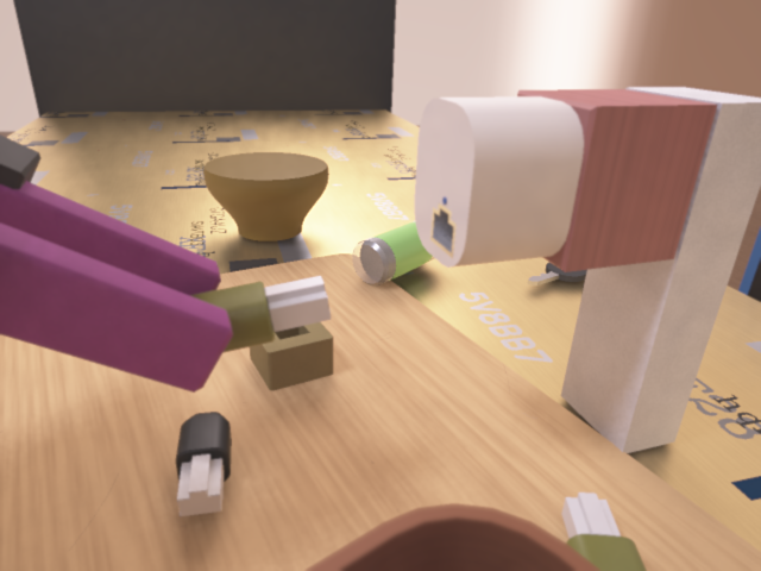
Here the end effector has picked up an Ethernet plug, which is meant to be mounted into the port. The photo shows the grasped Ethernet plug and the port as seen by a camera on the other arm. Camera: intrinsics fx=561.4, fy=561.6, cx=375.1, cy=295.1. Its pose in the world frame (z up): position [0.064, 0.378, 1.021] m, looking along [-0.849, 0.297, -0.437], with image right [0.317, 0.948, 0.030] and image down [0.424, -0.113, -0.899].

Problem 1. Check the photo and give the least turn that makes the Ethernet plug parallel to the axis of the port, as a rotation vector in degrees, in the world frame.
[-8, 0, 4]
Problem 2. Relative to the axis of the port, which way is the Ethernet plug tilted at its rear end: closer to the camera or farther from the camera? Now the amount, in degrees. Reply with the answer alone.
Farther, 7 deg
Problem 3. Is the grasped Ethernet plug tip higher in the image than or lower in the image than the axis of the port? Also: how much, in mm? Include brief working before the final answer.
Tip at (326, 298), port at (442, 232)
Gap along the axis ≈ 32.4 mm
Pushed straight in, it lands at (438, 284)
Its miss has a component of 51.9 px down in the image
Scale that way ≈ 3.65 px/mm
Offset = 51.9 / 3.65 = 14.2 mm
So: Lower, 14.2 mm
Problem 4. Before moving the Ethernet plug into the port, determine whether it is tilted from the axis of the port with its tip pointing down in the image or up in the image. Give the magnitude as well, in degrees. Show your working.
Tip at (326, 298)
20 mm back along its center line: (249, 314)
If it were straight, that would be at (248, 307)
The difference has a component of 7.7 px down in the image
At about 3.92 px/mm, that's 7.7 / 3.92 = 2.0 mm
Its rear end leans asin(2.0 / 20) = 6° that way, so its tip points up in the image
So: Up, 6 deg
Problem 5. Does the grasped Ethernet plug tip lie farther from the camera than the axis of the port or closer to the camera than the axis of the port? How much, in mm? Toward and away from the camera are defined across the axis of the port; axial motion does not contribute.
Farther, 6.0 mm
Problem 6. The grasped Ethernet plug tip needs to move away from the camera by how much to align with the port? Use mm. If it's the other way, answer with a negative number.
-6.0
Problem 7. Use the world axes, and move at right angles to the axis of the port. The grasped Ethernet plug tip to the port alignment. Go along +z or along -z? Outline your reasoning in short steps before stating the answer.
Move down in the image ≈ -14.2 mm, along [0.41, 0.00, -0.91]
Move farther from the camera ≈ -6.0 mm, along [-0.91, 0.00, -0.41]
z: -14.2 × -0.91 + -6.0 × -0.41 = 15.4 mm
So: +z
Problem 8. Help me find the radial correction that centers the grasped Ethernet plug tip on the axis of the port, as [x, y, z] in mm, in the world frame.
[-0.3, 0.0, 15.4]
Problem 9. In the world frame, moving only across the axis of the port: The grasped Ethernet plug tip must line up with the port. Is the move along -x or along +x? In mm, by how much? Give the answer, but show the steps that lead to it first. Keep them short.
Move down in the image ≈ -14.2 mm, along [0.41, 0.00, -0.91]
Move farther from the camera ≈ -6.0 mm, along [-0.91, 0.00, -0.41]
x: -14.2 × 0.41 + -6.0 × -0.91 = -0.4 mm
So: -x, 0.4 mm
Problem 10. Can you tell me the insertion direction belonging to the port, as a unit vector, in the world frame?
[0.00, 1.00, 0.00]
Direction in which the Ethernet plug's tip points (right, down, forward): [0.96, -0.21, 0.17]
